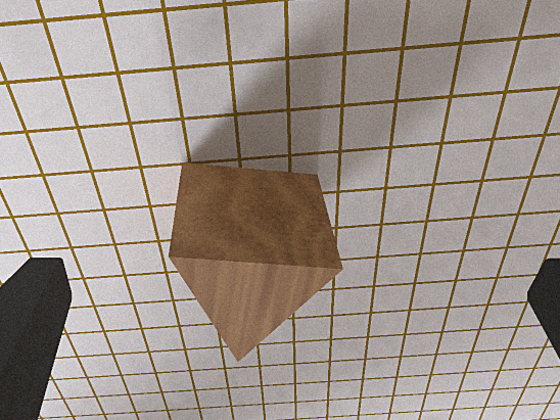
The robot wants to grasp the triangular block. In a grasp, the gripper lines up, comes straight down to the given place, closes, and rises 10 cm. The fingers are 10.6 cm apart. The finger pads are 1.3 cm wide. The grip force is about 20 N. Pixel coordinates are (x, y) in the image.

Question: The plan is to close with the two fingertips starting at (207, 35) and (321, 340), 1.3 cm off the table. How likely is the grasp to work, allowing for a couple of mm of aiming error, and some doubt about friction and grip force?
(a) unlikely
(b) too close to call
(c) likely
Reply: b
